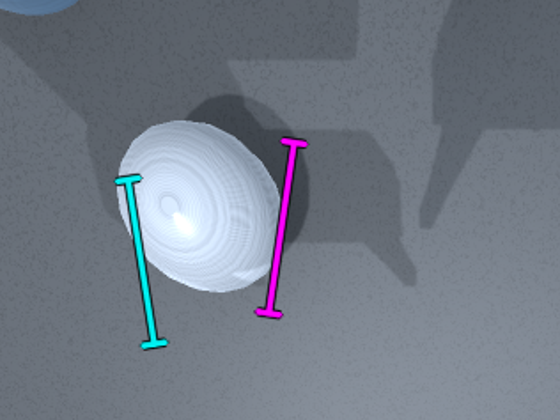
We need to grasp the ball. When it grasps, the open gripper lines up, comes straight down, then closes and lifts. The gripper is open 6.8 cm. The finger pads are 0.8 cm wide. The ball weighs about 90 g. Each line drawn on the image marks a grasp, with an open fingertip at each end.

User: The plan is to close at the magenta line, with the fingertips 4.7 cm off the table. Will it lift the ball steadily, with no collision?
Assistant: No
